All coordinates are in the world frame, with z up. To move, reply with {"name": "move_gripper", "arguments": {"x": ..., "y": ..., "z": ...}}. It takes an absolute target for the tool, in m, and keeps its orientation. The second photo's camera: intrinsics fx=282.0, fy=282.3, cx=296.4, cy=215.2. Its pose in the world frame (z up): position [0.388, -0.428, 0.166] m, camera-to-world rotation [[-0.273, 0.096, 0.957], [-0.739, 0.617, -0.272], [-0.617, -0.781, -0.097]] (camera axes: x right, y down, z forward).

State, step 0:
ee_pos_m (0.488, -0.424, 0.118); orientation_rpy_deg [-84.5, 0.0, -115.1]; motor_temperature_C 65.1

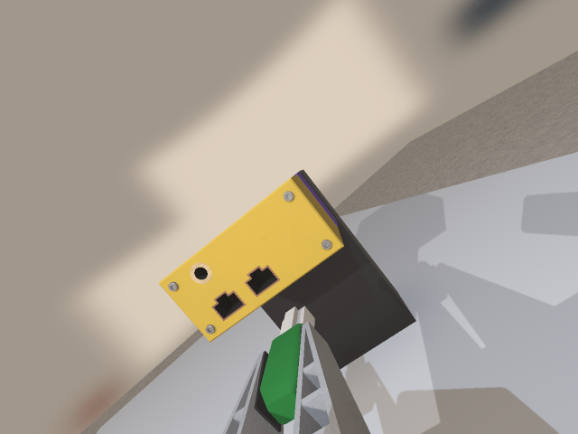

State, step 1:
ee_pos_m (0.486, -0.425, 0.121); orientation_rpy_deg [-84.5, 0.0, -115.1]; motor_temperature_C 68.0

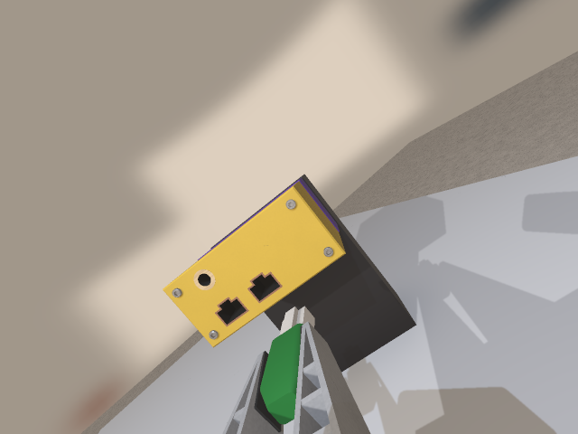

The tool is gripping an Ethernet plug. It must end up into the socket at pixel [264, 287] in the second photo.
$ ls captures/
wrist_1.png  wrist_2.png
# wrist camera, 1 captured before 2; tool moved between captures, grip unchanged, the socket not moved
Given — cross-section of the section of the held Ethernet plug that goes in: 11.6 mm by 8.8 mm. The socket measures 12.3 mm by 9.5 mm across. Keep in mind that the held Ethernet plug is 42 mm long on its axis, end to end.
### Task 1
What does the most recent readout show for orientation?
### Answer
[-84.5, 0.0, -115.1]
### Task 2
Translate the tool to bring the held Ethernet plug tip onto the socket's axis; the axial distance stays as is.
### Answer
{"name": "move_gripper", "arguments": {"x": 0.489, "y": -0.418, "z": 0.137}}
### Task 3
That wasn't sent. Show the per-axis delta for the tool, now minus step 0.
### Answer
(-0.002, -0.001, 0.003)
